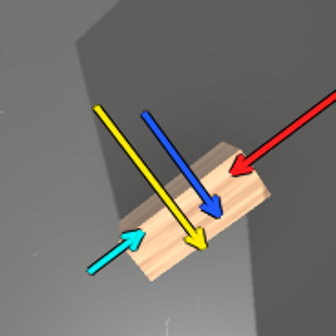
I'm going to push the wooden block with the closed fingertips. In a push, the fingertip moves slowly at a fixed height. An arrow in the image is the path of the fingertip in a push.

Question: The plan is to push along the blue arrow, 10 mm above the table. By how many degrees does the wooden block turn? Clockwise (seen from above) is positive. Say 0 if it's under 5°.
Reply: 39
